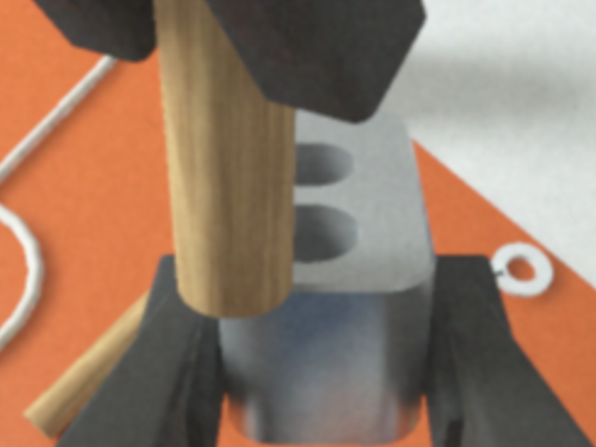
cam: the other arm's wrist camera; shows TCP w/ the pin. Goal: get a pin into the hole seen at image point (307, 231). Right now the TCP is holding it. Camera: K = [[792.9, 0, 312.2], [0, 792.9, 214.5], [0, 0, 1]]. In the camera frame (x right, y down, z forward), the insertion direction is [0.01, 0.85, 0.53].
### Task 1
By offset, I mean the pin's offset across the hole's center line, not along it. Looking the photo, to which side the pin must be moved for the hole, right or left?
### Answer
Right
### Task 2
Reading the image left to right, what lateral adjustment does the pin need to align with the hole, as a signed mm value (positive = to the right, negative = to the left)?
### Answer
+8.5 mm
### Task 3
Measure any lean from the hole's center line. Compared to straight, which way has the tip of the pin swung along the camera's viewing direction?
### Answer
Away from the camera
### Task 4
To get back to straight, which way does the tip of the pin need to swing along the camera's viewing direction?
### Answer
Toward the camera
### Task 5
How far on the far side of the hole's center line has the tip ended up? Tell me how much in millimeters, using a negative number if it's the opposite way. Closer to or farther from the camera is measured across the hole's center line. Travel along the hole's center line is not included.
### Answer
-10.7
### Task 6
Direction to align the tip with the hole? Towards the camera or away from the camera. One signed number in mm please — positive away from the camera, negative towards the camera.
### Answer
10.7
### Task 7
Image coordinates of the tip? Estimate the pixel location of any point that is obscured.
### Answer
(235, 280)
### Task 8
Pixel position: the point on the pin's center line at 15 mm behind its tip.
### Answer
(232, 163)
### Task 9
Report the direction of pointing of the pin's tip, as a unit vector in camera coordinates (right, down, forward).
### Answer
[-0.03, 0.82, 0.56]
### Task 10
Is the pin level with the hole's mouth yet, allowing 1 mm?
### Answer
Yes
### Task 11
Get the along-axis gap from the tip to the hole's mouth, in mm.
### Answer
1.0
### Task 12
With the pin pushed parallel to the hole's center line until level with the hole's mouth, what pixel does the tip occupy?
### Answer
(236, 287)
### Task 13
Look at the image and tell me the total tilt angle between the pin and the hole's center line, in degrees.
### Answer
3.1
